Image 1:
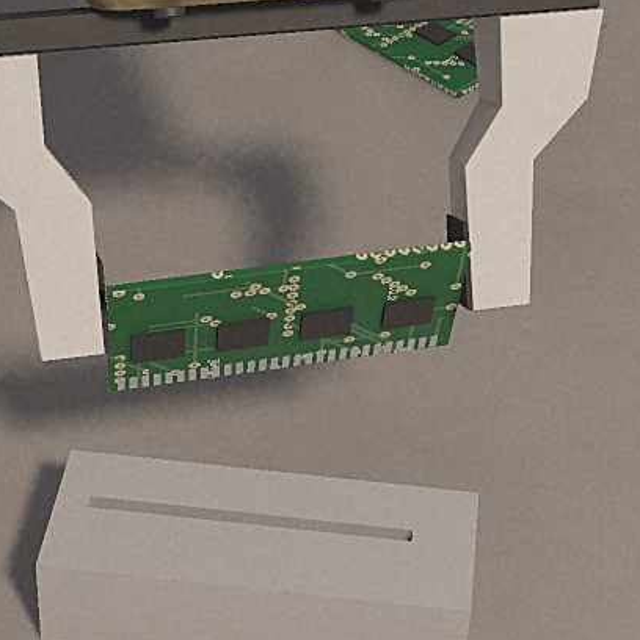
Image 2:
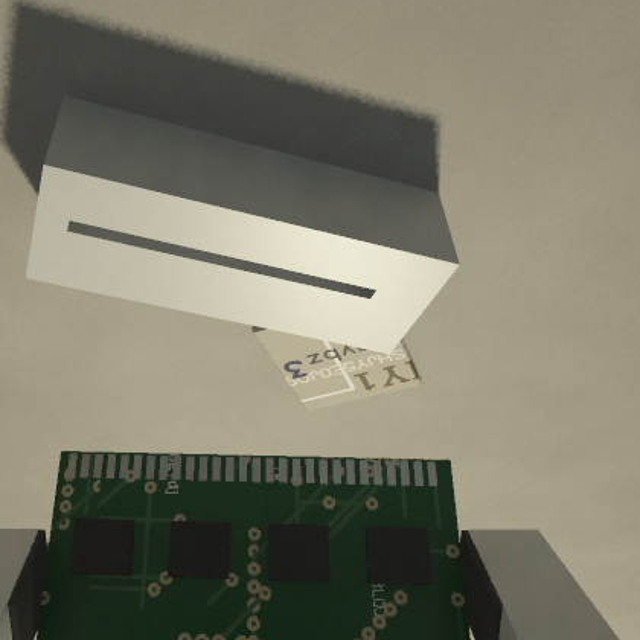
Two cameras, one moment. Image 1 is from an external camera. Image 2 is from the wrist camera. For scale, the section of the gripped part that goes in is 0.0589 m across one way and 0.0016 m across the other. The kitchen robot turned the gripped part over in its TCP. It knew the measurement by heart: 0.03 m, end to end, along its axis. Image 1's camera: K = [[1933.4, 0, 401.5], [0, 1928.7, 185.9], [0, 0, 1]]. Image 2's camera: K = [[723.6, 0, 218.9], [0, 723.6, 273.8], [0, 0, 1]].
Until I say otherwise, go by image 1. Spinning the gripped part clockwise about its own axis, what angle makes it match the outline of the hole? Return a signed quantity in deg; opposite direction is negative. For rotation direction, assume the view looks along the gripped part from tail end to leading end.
19.0
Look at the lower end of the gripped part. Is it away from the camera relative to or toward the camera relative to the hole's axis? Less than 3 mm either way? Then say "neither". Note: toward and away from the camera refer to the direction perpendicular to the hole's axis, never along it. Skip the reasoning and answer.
neither
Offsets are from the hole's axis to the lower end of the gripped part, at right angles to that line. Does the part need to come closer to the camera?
No.
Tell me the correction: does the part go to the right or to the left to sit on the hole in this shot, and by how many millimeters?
To the left, 4.6 millimeters
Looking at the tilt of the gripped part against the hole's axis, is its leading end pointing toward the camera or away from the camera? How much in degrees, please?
away, 16.4 degrees
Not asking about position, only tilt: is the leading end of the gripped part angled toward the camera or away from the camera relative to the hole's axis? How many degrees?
away, 16.4 degrees
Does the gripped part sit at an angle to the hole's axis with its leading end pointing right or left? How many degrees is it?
left, 2.1 degrees
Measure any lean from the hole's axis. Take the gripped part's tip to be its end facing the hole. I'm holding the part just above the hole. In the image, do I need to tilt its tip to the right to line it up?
Yes
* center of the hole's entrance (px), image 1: [250, 518]
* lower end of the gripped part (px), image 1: [281, 364]
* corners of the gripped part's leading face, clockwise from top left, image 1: [113, 383], [440, 338], [442, 346], [115, 391]
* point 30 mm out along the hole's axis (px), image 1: [253, 400]
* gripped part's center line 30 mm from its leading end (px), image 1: [292, 267]
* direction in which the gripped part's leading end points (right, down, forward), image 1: [-0.11, 0.59, 0.80]
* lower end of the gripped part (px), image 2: [252, 456]
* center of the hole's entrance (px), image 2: [227, 261]
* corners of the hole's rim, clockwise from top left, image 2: [69, 220], [376, 290], [370, 299], [67, 231]
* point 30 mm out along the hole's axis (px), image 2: [225, 395]
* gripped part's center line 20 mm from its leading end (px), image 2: [251, 599]
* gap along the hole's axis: 39.6 mm
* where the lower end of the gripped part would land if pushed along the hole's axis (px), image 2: [250, 269]
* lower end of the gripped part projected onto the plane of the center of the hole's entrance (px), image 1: [274, 523]
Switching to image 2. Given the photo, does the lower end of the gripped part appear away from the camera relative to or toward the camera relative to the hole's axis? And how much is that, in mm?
away, 2.0 mm
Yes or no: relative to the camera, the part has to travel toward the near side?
Yes
